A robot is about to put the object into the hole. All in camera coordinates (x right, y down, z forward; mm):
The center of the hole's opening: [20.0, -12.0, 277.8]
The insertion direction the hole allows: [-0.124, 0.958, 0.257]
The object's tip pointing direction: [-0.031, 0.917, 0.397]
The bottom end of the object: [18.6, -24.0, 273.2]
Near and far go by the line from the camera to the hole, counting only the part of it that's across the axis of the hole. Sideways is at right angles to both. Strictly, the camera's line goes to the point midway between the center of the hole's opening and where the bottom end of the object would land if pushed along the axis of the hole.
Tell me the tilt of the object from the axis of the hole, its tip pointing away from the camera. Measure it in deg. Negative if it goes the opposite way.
9
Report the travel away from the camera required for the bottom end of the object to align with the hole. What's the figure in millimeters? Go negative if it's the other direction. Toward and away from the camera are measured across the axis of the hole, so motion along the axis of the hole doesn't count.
1.6
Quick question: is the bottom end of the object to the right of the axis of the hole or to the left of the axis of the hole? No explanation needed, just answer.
Left
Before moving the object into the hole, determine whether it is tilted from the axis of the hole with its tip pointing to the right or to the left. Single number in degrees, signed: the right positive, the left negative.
4
